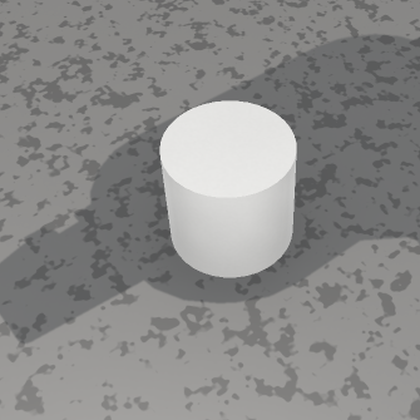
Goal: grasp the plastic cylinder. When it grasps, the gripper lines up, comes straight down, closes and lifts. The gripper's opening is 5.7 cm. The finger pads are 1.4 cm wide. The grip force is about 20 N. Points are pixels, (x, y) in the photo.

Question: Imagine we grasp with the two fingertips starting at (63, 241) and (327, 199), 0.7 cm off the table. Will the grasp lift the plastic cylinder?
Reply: Yes
